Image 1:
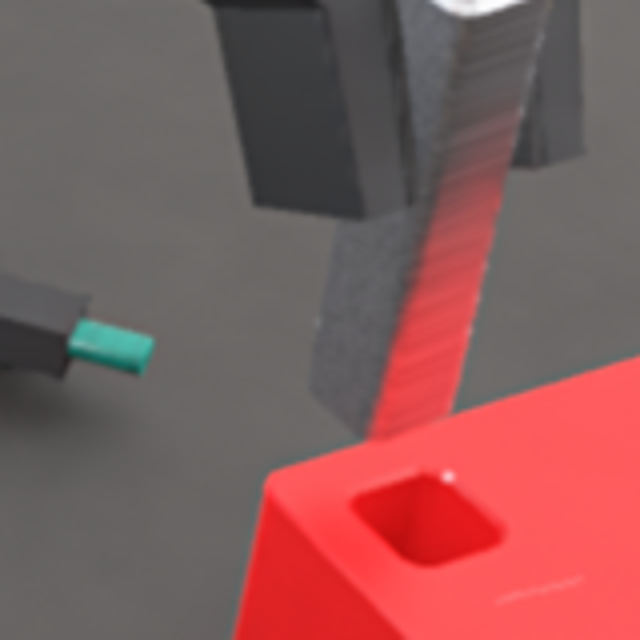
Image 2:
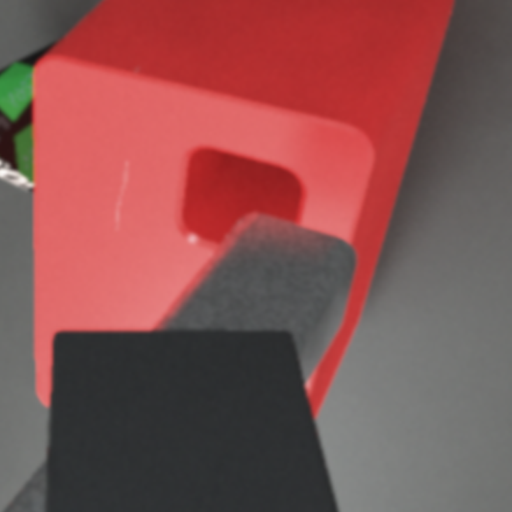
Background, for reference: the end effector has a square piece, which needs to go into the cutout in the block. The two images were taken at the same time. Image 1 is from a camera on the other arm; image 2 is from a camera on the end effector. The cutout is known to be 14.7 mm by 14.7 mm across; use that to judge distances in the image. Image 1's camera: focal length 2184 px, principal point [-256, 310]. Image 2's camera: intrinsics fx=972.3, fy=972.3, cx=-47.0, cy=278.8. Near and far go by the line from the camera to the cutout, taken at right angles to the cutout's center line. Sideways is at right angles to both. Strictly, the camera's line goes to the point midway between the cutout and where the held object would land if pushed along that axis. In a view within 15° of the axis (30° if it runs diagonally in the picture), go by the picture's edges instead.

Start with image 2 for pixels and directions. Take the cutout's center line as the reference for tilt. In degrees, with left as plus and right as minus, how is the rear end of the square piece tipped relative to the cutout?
+4°
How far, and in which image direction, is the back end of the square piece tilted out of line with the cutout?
4° to the left
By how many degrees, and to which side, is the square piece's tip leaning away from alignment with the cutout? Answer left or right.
4 degrees, right
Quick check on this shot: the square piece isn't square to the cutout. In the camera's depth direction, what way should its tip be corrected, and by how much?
Toward the camera, 4°
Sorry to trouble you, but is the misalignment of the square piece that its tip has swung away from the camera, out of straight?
Yes
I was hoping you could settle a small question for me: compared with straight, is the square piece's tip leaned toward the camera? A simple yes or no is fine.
No
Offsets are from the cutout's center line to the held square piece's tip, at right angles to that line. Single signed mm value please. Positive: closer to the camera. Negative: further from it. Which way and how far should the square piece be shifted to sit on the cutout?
-5
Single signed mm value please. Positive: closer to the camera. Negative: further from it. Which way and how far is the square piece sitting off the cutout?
5
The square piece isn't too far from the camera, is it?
No, it isn't.
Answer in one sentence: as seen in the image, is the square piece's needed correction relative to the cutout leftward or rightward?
Its needed correction is leftward.
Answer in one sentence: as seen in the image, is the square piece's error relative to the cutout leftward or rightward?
Its error is rightward.
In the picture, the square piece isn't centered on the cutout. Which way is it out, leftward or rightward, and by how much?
Rightward, 9 mm
